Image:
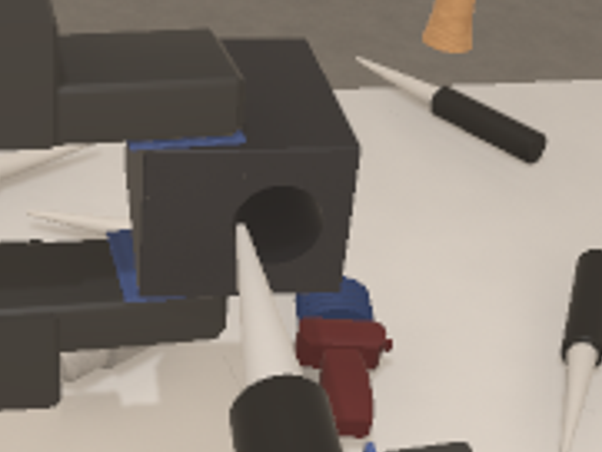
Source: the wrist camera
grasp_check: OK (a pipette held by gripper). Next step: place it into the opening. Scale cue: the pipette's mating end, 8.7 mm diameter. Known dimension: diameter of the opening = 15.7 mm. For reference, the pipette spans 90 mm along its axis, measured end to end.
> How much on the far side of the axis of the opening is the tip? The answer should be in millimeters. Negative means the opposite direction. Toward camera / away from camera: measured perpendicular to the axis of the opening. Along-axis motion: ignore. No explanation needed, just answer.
-6.2
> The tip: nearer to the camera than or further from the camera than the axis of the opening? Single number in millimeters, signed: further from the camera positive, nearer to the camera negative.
-6.2
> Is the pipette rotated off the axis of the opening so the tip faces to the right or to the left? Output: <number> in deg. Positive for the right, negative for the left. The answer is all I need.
1
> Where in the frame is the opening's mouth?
[277, 225]
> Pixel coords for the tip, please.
[240, 229]
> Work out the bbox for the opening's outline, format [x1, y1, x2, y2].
[231, 185, 323, 263]
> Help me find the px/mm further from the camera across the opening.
4.9
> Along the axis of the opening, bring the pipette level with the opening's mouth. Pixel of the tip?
[234, 206]
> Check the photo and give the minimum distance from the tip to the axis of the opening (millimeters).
8.6
